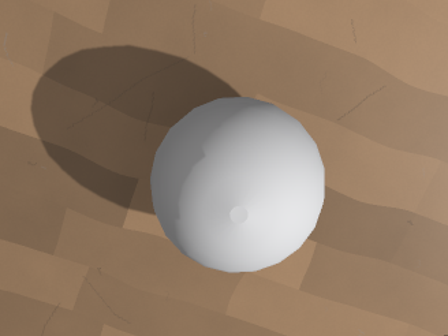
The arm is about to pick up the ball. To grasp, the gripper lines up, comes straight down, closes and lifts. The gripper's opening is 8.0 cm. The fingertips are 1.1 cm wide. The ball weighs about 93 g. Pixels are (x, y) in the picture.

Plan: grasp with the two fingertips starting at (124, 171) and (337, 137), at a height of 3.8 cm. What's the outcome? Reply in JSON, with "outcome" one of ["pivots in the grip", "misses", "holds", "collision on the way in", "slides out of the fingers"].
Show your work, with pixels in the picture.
Way in: clear.
The fingers overlap it by 2.8 cm from their tips.
Width at the pads: 6.2 cm
Once gripped, the pads press on it about 15° from head-on.
Weight: about 93 g
Center of mass: (237, 186), 1.4 cm horizontally from the middle of where it's gripped
The pads can hold that.
Answer: {"outcome": "holds"}
